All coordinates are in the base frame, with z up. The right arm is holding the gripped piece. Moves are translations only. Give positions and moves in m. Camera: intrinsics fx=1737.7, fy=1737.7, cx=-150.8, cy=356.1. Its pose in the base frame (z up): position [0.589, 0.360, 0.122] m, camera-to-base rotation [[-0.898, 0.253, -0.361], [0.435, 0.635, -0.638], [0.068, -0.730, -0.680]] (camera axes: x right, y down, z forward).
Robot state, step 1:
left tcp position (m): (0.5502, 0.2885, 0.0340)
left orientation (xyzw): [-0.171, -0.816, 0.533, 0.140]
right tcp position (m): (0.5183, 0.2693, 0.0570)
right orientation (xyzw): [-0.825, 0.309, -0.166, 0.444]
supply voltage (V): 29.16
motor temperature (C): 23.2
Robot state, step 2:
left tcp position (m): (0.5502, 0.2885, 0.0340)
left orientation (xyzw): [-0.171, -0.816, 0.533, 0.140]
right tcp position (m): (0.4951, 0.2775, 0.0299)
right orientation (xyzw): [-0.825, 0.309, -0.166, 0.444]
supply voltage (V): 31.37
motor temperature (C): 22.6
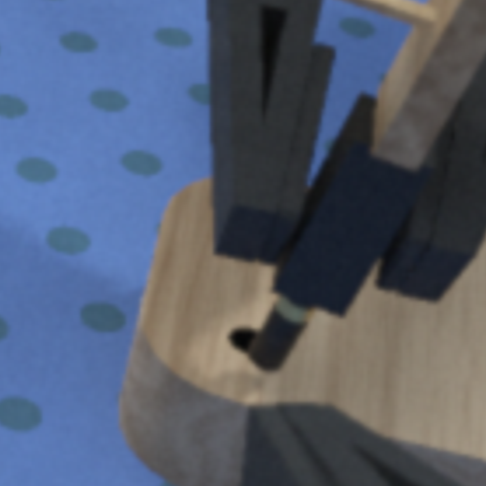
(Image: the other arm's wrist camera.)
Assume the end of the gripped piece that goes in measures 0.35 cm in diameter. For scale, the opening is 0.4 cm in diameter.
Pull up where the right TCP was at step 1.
(0.5183, 0.2693, 0.0570)
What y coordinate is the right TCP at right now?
0.2775
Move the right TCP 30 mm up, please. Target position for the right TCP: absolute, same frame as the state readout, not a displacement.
(0.4951, 0.2775, 0.0599)
